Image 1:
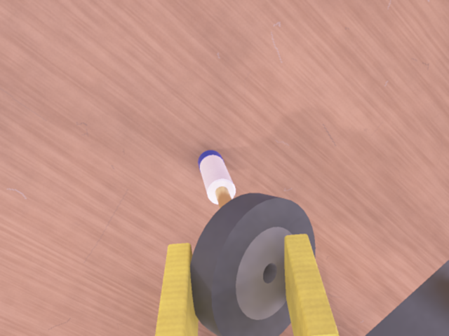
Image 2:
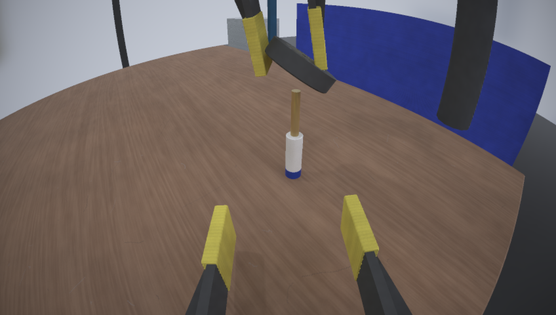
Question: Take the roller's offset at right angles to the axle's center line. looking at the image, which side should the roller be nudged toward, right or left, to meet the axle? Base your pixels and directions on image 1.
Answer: right
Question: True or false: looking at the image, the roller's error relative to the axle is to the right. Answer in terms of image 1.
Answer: False
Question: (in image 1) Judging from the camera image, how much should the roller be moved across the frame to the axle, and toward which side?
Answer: 1.0 mm toward the right
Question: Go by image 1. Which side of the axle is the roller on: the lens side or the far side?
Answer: the far side
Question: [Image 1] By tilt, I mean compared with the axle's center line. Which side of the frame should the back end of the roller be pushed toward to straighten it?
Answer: Left
